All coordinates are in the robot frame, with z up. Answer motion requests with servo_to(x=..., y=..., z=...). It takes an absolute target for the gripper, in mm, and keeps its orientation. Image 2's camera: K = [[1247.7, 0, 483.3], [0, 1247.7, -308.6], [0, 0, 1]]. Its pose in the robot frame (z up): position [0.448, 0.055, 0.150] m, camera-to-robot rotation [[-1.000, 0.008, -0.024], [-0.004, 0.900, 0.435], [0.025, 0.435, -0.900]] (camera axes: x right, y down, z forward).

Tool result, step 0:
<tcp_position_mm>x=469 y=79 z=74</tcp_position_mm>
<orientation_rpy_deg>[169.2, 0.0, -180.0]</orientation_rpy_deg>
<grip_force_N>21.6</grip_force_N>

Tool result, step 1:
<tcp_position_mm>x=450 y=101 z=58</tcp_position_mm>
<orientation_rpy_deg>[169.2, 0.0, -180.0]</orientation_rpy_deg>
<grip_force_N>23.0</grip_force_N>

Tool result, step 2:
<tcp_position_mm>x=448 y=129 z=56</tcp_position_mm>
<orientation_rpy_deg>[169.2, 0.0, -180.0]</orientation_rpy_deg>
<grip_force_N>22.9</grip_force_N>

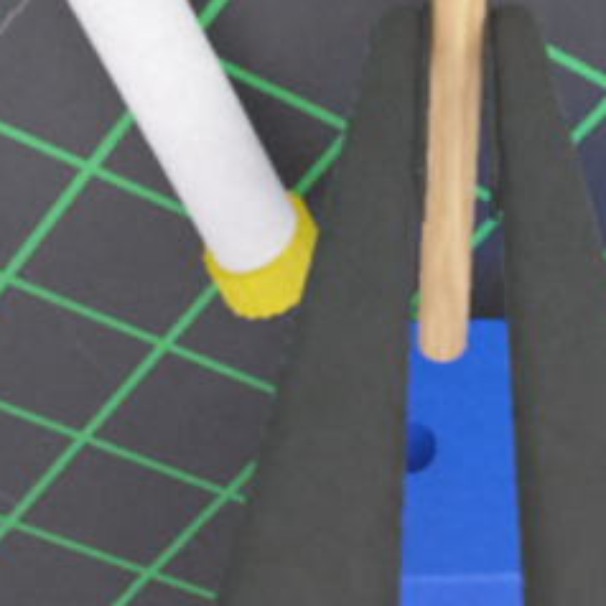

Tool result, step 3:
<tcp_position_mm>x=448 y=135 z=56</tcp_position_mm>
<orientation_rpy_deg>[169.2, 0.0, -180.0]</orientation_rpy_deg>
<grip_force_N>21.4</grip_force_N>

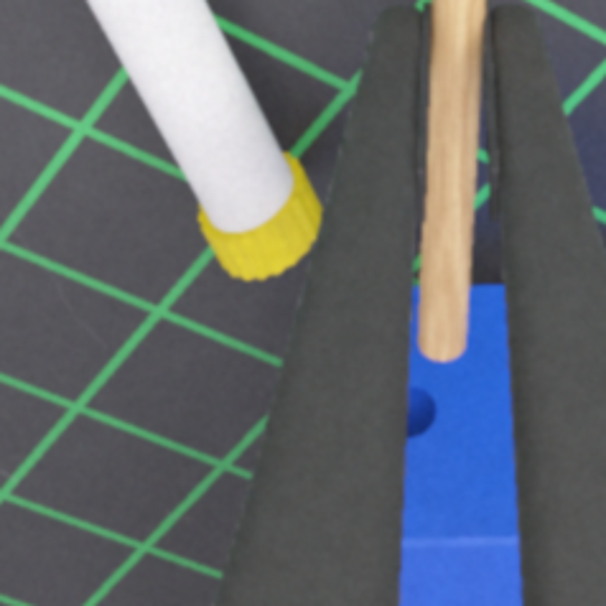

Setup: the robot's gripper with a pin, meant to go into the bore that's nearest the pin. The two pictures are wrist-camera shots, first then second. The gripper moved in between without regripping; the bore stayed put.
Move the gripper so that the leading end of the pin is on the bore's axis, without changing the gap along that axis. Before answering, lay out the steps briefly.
Now at x=448 y=135 z=56
Move by x=4 y=0 z=0
x: 448 + 4 = 452
y: 135 + 0 = 135
z: 56 + 0 = 56
=> servo_to(x=452, y=135, z=56)
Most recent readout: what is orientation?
[169.2, 0.0, -180.0]
